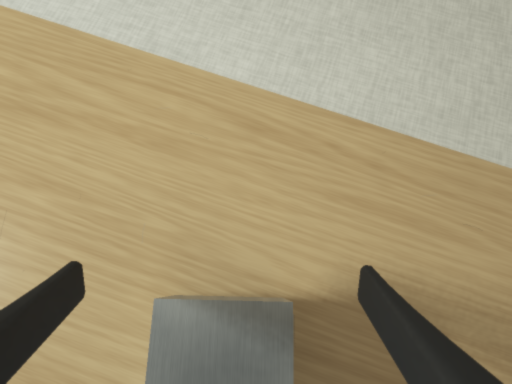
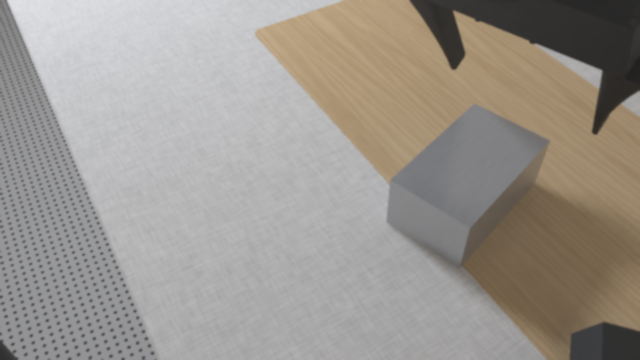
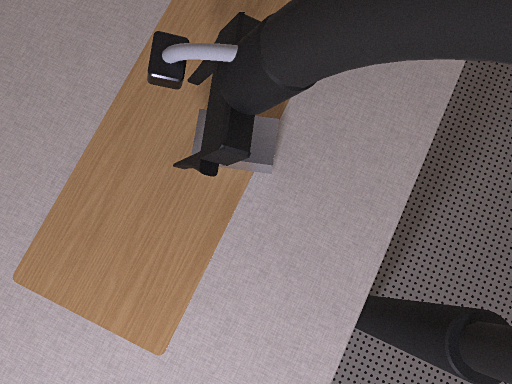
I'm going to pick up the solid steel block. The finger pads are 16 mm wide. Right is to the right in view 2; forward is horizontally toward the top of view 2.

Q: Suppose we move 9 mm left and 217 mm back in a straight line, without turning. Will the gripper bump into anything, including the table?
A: No.
